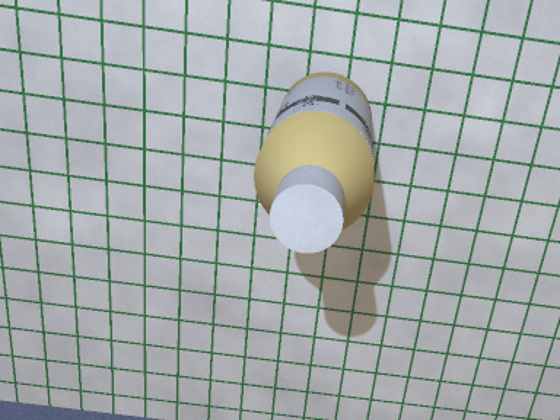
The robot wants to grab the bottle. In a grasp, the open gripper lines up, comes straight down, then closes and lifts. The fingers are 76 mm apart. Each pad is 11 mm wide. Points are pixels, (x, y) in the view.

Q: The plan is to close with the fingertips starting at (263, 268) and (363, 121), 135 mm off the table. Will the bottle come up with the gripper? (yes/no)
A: yes
